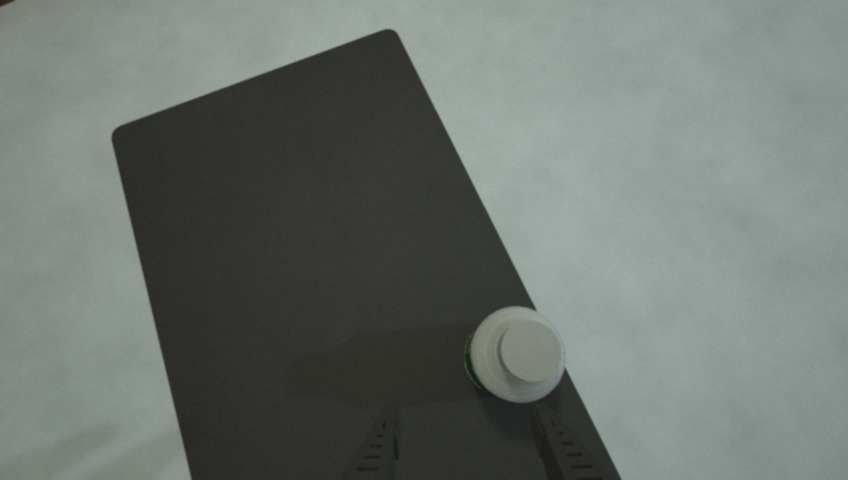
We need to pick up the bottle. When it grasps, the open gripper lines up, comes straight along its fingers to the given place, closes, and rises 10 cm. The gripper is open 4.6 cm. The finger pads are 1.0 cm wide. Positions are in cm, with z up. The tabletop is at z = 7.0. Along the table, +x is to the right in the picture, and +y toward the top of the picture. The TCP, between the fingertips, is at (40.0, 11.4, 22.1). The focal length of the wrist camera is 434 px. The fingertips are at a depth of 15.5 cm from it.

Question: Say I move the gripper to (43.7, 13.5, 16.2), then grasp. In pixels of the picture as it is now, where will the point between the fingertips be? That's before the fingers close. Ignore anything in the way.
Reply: (529, 357)

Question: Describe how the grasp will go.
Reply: It's held firmly, and lifts cleanly.

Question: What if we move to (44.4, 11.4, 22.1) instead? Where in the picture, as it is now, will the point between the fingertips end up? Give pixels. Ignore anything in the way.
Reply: (588, 414)

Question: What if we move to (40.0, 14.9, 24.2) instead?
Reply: (466, 309)

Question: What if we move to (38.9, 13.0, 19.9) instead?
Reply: (432, 368)

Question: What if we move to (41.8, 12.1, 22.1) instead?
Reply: (513, 394)

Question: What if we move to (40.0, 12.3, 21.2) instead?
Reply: (463, 388)

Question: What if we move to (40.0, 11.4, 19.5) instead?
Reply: (461, 408)
